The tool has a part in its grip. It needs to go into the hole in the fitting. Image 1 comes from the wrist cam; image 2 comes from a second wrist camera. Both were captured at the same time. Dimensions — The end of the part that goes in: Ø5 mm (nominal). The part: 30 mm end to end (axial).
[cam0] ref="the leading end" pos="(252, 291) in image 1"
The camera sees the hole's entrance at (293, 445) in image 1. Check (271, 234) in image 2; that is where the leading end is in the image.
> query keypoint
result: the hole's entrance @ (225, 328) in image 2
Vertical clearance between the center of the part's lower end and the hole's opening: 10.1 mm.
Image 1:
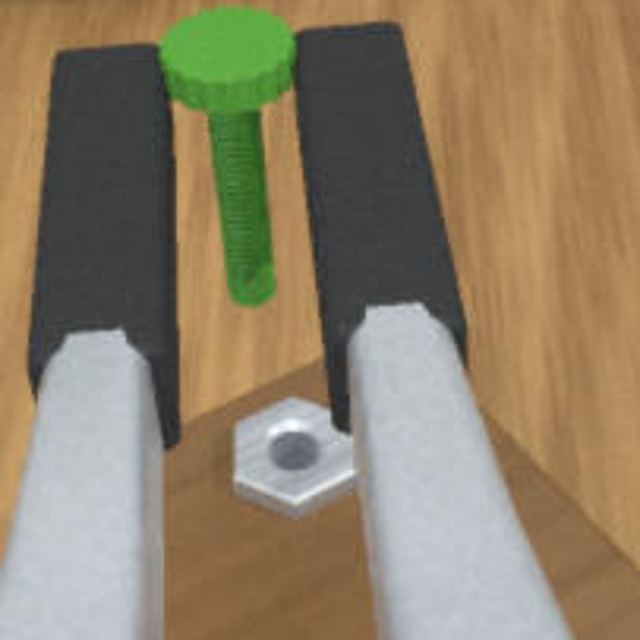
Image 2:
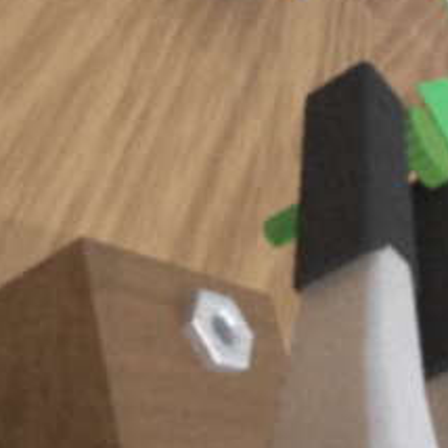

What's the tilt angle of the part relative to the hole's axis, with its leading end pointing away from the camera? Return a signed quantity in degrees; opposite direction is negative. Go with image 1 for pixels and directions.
0
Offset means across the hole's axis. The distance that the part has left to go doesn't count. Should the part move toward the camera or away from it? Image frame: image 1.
toward
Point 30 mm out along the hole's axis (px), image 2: (390, 238)
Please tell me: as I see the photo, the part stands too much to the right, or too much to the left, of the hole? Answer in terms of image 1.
Too much to the left
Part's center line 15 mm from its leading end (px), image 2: (349, 189)
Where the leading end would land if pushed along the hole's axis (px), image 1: (259, 361)
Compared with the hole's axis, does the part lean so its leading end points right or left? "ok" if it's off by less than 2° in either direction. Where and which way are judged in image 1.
ok
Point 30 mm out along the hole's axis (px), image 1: (275, 215)
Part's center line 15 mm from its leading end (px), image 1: (240, 175)
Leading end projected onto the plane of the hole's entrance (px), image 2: (221, 263)
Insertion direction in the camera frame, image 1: [0.06, 0.76, 0.65]
